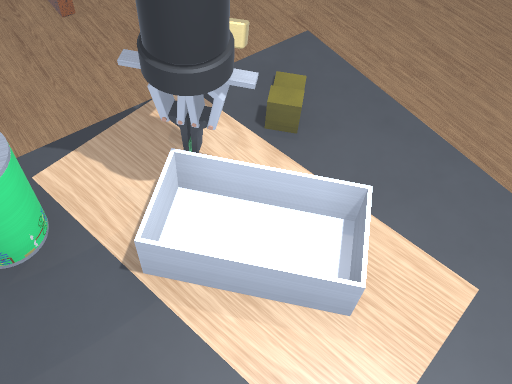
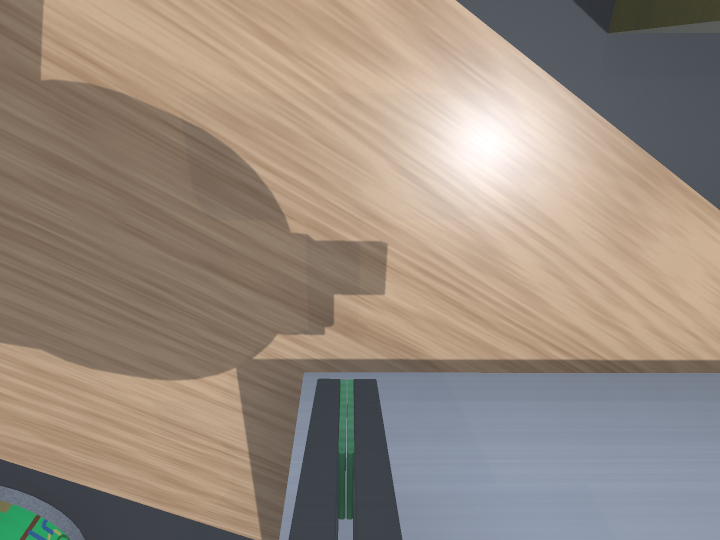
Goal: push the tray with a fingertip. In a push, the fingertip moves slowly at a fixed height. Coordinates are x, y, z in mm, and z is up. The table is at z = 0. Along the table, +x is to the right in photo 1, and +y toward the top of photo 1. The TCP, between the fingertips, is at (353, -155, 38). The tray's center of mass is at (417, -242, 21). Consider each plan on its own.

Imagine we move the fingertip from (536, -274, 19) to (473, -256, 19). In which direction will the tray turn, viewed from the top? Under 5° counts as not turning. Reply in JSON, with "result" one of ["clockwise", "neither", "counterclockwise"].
{"result": "neither"}

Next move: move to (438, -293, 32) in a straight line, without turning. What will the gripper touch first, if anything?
The tray

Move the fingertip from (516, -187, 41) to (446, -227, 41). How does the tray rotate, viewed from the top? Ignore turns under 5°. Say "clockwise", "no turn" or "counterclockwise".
clockwise
